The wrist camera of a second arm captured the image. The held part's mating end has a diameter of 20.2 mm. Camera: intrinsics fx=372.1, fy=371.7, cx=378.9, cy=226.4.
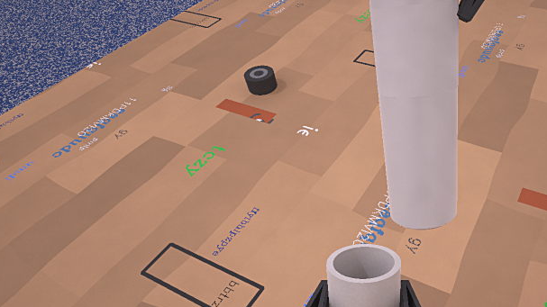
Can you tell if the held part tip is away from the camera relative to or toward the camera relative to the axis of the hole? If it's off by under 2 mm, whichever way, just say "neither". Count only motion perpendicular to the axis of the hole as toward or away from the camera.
Toward

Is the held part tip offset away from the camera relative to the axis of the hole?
No

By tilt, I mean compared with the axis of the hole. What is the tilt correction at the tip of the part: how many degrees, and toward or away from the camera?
5° toward the camera

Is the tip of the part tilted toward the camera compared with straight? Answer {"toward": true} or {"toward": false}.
{"toward": false}

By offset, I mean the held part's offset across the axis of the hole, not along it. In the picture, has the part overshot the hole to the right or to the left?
It has overshot to the right.

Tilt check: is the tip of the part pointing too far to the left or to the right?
right

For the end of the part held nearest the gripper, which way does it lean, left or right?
left
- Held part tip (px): [423, 214]
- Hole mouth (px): [363, 261]
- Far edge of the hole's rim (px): [366, 246]
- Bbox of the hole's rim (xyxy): [332, 246, 394, 278]
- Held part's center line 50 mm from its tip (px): [414, 31]
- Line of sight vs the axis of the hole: 59°
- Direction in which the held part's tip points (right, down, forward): [0.10, 0.86, 0.51]
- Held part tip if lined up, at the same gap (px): [362, 210]
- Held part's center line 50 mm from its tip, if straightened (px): [433, 29]
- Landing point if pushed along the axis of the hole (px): [420, 267]
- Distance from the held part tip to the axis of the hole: 0.0190 m
